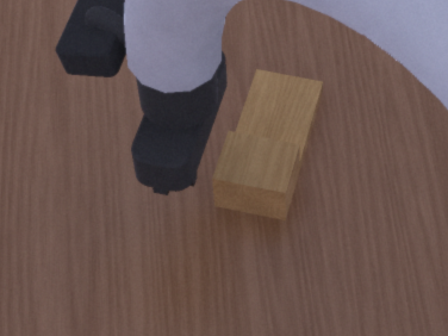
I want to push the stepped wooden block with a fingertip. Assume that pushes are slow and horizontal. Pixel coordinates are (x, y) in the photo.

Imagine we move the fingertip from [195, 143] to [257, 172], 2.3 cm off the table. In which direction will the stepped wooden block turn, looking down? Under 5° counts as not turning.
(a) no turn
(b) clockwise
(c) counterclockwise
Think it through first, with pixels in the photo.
In the photo, it goes mostly right.
The center of mass is at [265, 152]. Projected to the push's height, it's at [265, 145].
The push's line passes below the center of mass.
Pushing right, below the center of mass, turns it counterclockwise.
Answer: c
